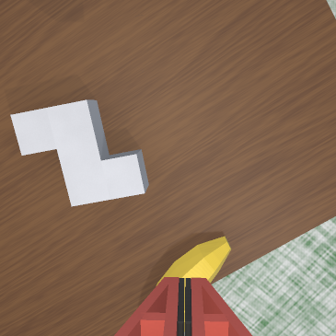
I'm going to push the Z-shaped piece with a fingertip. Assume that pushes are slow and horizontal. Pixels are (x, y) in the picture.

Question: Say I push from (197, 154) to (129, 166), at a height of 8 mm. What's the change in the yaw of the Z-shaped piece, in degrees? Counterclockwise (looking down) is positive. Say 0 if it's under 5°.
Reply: -15

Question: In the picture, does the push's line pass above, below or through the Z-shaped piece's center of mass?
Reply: Below it

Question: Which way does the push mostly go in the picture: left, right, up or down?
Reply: left
